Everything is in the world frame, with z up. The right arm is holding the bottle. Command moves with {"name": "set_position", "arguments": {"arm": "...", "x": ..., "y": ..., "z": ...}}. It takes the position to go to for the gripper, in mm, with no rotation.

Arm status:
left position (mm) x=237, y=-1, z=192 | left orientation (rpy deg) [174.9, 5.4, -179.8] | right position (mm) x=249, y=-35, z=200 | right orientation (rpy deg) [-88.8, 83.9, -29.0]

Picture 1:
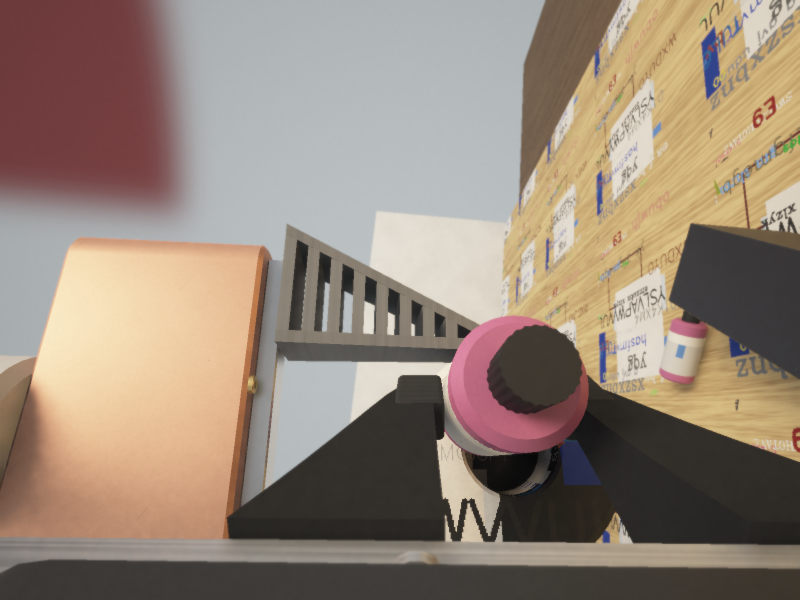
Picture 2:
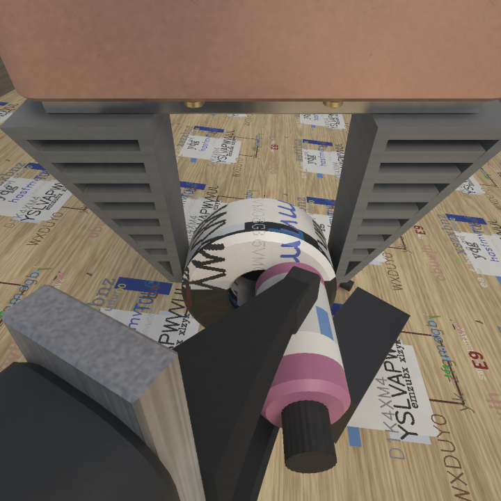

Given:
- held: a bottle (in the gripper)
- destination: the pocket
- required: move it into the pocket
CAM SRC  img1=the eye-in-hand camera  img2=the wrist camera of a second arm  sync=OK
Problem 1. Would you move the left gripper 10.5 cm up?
{"name": "set_position", "arguments": {"arm": "left", "x": 237, "y": -1, "z": 297}}
